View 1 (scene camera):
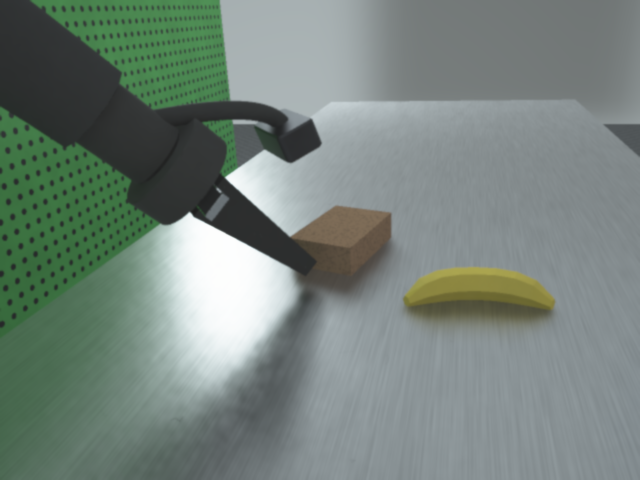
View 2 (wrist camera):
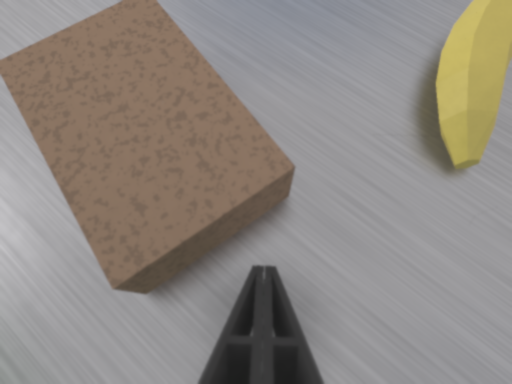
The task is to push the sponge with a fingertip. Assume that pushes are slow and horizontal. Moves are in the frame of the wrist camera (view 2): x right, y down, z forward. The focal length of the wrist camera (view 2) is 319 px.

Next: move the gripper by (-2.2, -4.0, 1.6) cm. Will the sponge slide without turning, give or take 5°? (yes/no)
no
